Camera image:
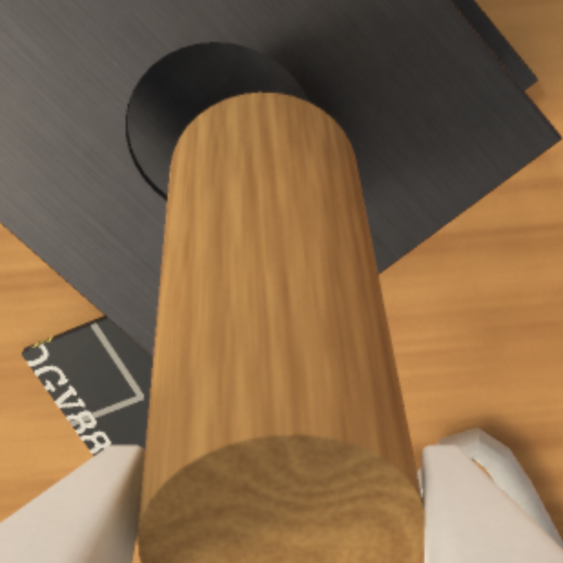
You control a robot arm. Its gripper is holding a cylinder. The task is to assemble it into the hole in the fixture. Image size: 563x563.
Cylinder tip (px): (264, 177)
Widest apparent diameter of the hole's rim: 193 px
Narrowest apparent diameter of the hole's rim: 174 px
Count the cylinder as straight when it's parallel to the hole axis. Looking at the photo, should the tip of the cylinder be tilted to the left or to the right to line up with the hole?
To the right.
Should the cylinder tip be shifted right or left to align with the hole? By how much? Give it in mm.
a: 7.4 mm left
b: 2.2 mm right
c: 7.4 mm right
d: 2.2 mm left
a
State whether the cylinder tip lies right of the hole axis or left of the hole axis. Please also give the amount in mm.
Right, 7.4 mm
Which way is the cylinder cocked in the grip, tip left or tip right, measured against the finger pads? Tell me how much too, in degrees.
Left, 7°
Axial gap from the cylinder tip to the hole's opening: 9.8 mm
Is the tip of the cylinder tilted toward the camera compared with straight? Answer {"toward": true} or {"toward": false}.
{"toward": true}
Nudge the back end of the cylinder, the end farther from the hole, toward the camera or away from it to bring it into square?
Toward the camera
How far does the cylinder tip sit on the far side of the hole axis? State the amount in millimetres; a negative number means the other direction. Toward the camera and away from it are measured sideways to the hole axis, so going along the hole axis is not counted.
0.5
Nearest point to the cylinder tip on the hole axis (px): (213, 161)
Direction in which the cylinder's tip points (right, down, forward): [-0.11, -0.55, 0.83]
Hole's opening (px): (221, 134)
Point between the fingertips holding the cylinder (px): (284, 461)
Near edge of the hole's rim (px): (241, 45)
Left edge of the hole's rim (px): (126, 110)
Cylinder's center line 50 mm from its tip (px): (277, 414)
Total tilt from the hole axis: 8°
